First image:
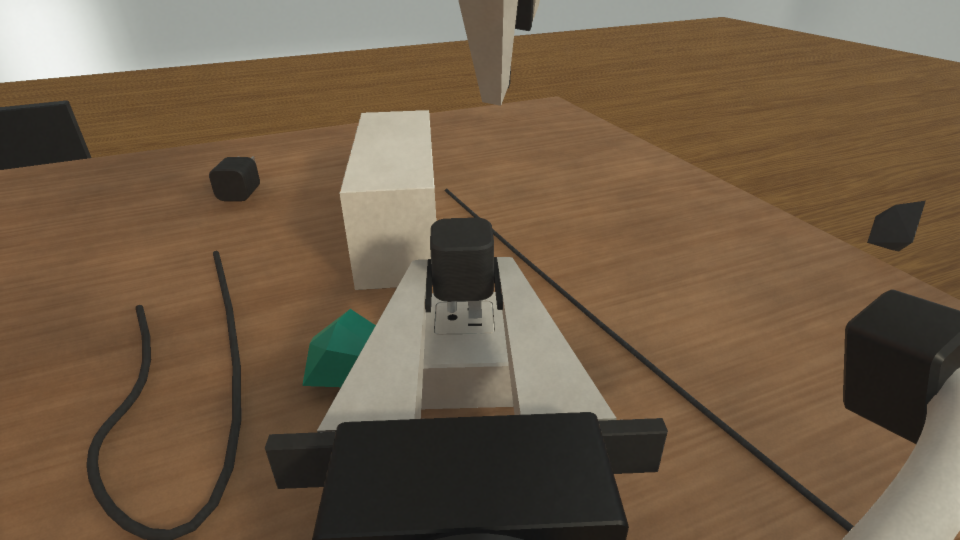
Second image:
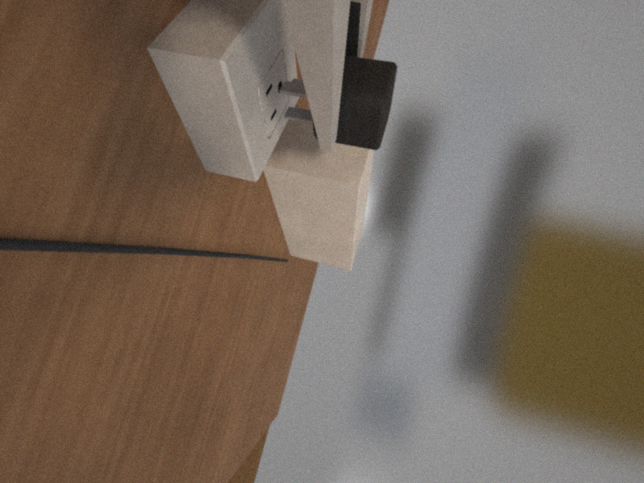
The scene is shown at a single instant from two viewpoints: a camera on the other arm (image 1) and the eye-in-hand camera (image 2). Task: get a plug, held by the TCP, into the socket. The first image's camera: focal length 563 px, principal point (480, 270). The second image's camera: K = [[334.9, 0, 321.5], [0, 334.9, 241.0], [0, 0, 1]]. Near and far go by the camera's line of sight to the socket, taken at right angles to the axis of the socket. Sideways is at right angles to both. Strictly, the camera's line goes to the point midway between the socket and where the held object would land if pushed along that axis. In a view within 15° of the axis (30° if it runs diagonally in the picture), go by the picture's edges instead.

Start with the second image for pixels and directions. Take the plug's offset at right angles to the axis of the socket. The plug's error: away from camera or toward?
Toward the camera.
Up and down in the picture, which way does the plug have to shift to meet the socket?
Down
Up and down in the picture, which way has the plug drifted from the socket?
Up
